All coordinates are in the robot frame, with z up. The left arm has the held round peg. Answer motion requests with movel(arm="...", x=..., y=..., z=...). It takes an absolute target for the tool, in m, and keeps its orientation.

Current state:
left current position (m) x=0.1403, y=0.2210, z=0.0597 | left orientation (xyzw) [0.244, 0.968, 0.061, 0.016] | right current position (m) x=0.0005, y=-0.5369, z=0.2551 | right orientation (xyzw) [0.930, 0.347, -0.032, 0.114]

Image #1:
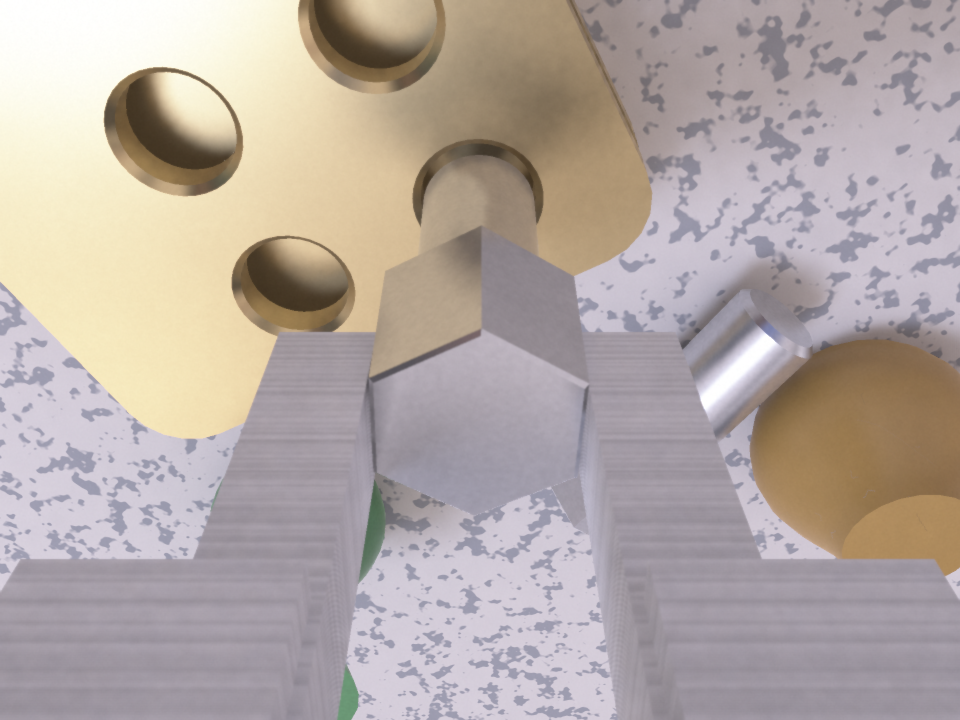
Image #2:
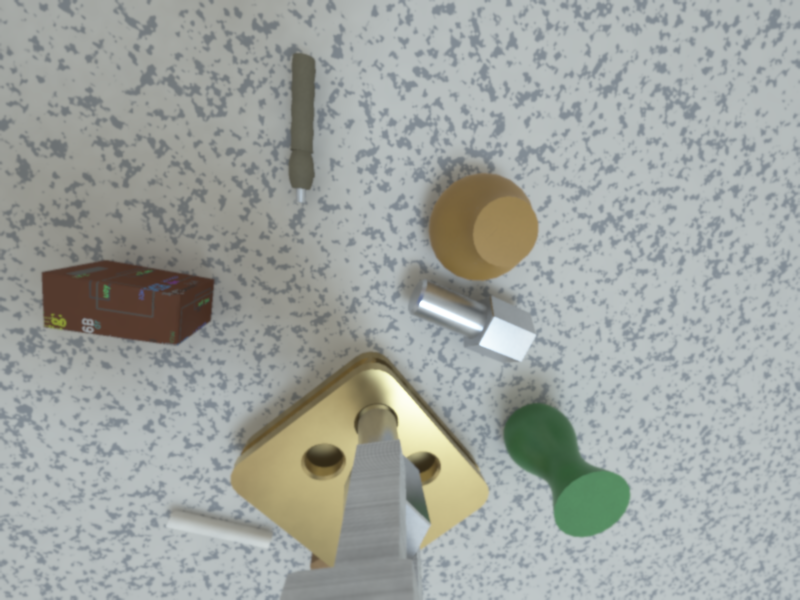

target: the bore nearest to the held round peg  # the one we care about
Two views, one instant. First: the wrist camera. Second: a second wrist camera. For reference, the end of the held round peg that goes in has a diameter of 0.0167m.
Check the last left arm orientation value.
[0.244, 0.968, 0.061, 0.016]
